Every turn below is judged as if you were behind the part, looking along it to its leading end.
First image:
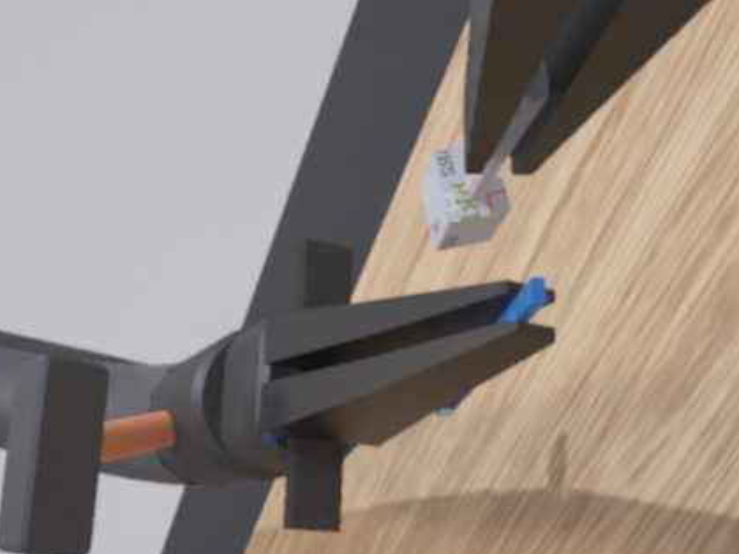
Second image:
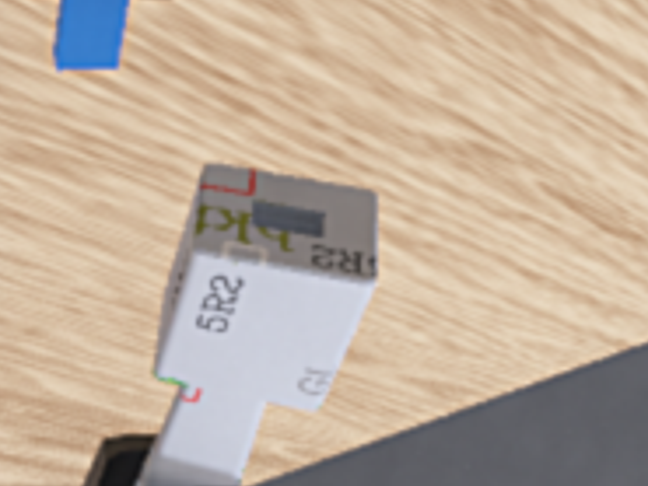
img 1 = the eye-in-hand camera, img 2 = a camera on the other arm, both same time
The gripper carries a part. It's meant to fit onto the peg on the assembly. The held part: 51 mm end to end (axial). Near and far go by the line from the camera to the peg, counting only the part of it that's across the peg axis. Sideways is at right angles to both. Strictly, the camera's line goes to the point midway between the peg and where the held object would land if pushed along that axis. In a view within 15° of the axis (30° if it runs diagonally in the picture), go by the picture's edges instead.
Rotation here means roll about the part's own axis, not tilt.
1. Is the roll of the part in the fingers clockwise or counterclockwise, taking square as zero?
counterclockwise
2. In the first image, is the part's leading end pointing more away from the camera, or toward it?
away
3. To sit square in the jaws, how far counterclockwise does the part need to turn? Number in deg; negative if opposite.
-14
